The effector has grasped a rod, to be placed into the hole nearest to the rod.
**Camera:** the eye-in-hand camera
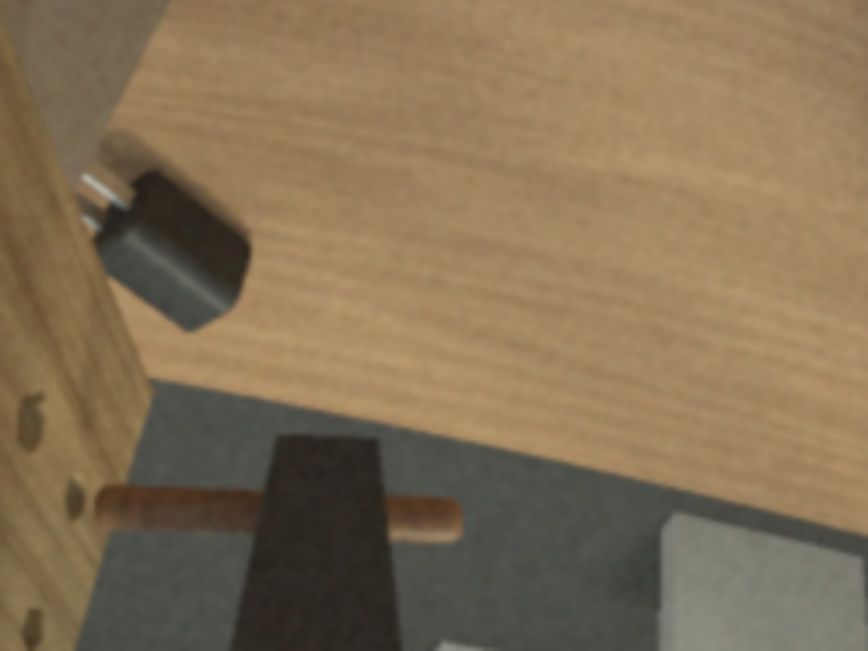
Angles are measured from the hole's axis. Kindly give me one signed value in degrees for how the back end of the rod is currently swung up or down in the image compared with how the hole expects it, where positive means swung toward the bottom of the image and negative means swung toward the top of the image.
-3°

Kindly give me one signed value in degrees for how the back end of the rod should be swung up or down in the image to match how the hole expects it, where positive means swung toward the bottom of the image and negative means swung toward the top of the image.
+3°

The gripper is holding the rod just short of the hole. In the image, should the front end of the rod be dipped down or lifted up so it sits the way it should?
up

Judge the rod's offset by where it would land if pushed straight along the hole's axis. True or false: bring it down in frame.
False

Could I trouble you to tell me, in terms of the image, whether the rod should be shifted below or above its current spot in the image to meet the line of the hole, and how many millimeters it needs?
Above, 0.8 mm

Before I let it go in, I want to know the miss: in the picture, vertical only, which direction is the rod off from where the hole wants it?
Down

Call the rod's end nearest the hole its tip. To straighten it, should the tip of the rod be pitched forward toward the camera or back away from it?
The tip should be pitched back away from the camera.

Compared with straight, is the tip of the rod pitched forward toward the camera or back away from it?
The tip is pitched forward toward the camera.

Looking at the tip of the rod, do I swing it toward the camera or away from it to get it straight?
Away
